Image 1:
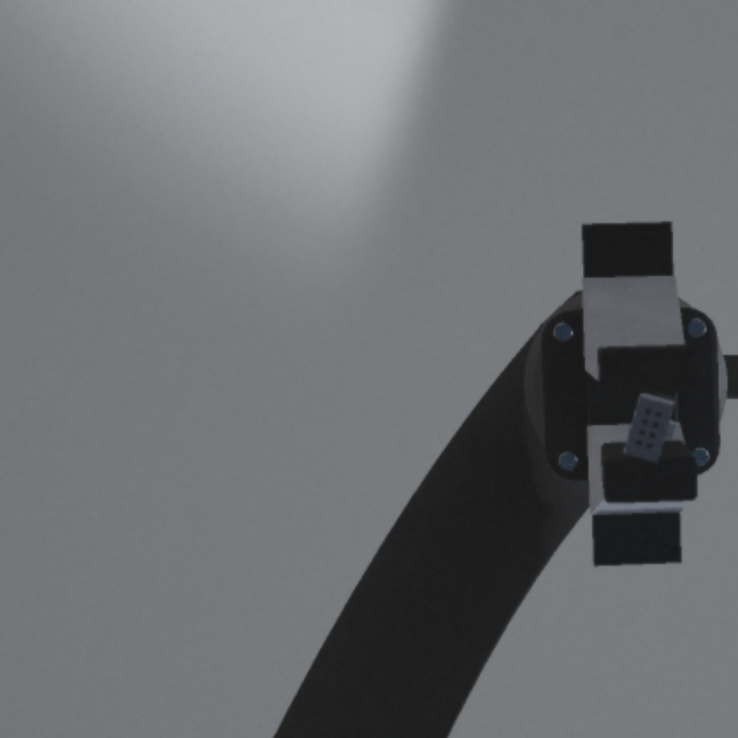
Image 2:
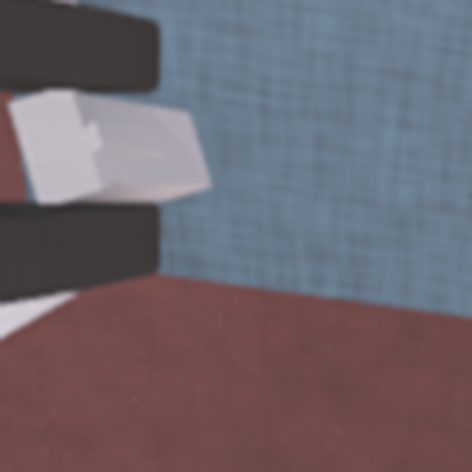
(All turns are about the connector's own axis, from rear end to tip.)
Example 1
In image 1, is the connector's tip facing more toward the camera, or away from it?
toward

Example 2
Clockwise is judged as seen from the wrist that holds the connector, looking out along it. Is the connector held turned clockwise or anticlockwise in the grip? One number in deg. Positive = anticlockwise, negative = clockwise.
18

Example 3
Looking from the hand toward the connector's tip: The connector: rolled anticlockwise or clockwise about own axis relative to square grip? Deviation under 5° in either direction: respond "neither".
anticlockwise
